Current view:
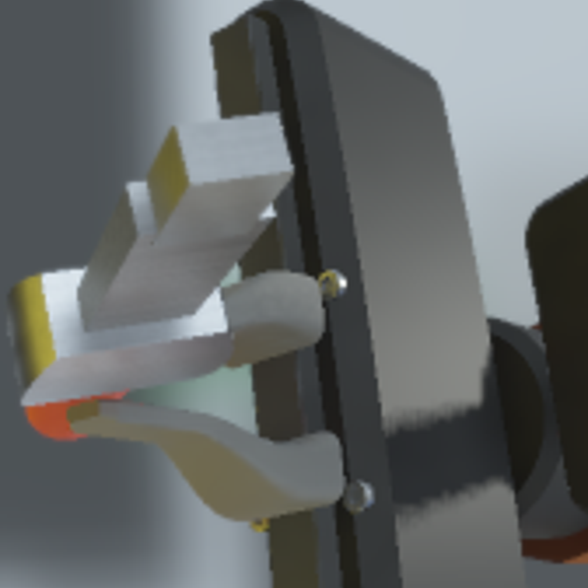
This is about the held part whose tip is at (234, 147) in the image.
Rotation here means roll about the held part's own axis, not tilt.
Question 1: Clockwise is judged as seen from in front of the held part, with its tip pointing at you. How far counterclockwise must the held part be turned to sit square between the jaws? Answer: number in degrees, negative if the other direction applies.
-7
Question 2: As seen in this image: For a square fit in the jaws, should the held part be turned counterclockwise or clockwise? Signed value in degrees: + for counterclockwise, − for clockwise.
-7
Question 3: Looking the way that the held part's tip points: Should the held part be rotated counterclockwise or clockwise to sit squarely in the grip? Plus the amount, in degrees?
7° counterclockwise
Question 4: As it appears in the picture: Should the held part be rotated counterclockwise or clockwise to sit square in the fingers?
Clockwise
